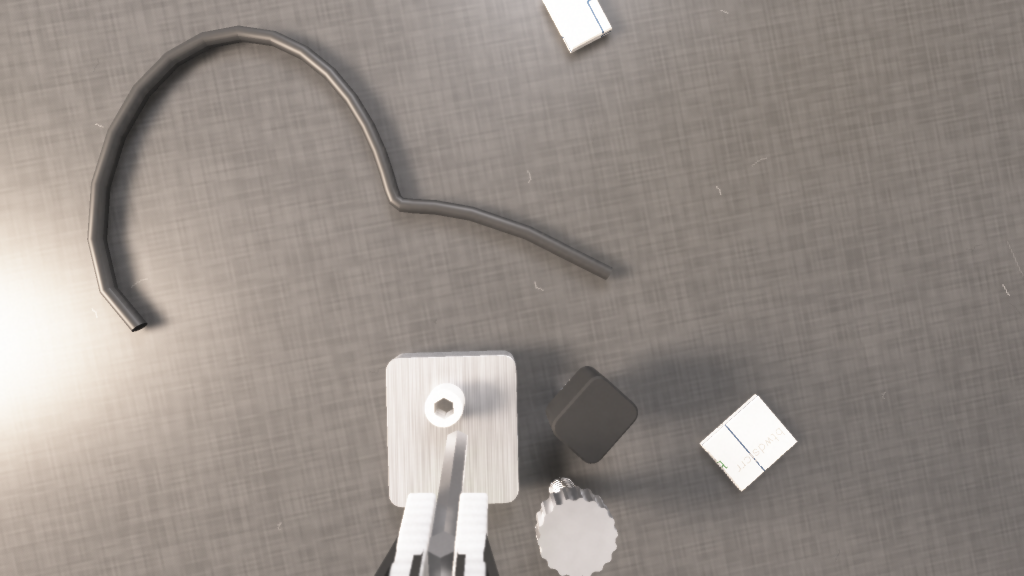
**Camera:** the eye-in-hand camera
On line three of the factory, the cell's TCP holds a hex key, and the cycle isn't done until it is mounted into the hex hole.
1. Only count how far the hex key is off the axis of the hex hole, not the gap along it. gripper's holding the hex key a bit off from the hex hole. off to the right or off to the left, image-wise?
to the right
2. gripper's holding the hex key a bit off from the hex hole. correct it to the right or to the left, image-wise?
to the left
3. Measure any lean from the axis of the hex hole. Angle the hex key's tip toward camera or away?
away
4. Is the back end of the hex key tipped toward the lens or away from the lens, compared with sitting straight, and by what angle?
Away from the lens, 18°
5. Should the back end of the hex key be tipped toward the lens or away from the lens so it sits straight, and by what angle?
Toward the lens, 18°
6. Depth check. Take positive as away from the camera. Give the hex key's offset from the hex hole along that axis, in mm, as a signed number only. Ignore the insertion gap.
+7.0
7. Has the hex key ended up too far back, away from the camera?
Yes
